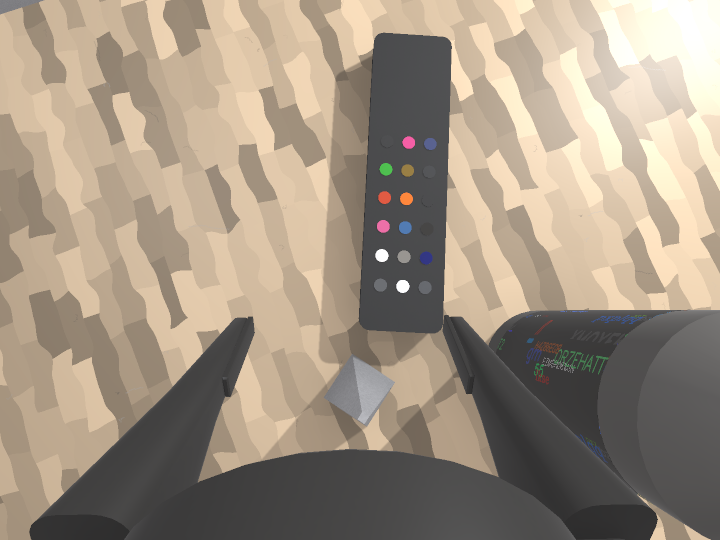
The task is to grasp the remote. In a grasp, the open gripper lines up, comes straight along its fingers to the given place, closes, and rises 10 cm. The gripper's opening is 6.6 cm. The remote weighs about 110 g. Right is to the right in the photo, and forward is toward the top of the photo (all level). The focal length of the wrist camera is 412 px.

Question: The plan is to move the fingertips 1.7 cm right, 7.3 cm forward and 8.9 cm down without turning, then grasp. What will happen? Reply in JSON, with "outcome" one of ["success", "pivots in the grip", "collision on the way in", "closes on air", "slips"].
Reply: {"outcome": "collision on the way in"}

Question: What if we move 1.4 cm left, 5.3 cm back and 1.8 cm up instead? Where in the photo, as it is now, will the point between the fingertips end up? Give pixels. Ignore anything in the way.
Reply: (300, 509)

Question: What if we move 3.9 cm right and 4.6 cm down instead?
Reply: (434, 320)
